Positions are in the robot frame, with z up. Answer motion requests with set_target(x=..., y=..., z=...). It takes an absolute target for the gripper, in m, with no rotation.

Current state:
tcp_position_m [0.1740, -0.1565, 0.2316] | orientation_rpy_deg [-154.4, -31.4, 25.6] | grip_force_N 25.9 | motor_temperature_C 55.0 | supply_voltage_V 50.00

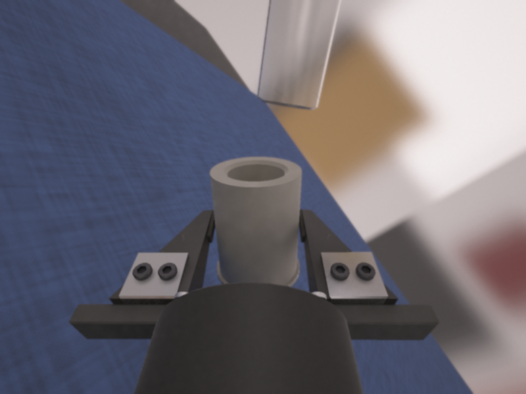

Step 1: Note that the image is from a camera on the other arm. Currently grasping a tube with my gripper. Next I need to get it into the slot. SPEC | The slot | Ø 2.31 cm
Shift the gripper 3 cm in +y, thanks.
set_target(x=0.1740, y=-0.1265, z=0.2316)
